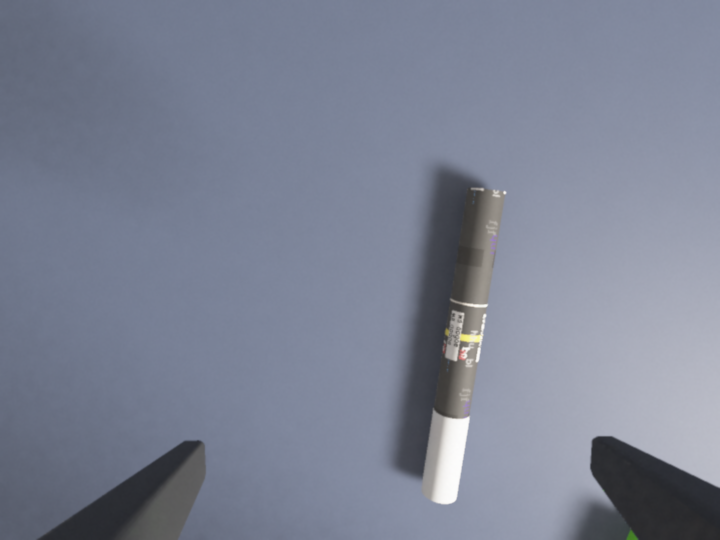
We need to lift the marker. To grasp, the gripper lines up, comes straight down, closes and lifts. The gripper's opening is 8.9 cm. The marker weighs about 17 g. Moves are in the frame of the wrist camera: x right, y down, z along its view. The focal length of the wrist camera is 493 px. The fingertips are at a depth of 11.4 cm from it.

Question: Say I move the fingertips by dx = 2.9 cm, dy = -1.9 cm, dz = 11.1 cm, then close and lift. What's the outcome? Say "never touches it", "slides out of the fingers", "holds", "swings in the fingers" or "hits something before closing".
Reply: holds
